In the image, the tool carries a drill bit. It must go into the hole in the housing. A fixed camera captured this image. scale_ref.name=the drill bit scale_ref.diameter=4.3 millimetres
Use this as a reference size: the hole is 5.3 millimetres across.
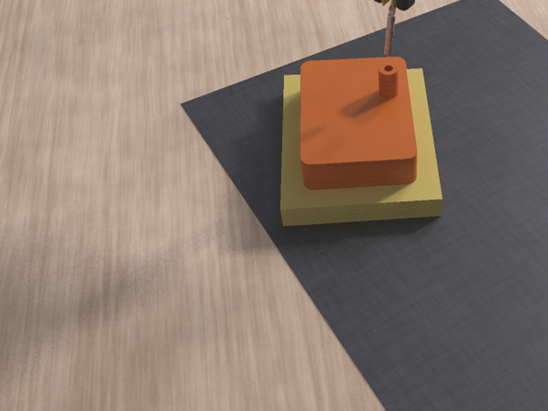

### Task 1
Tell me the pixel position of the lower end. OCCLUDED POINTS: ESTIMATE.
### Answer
(387, 53)

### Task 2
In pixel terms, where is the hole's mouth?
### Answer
(388, 68)

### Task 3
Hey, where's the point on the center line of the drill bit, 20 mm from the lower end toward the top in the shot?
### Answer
(390, 26)

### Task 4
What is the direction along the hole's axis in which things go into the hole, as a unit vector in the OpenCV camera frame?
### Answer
[-0.02, 0.69, 0.72]

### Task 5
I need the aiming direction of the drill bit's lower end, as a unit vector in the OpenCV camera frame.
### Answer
[-0.11, 0.66, 0.75]

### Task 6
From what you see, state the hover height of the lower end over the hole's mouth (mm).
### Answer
12.9 mm

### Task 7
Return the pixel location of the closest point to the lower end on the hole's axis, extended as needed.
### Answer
(387, 50)

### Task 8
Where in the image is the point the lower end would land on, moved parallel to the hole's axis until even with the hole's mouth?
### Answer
(388, 71)

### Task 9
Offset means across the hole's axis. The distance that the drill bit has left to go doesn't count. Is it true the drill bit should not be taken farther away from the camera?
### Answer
No

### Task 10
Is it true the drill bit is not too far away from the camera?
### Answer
Yes

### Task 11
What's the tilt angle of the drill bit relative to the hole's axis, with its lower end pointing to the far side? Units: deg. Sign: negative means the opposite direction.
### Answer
+3

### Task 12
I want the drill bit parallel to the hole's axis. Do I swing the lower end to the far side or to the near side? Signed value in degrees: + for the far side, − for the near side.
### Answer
-3

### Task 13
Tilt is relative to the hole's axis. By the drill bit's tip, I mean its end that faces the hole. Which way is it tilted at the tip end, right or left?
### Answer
left
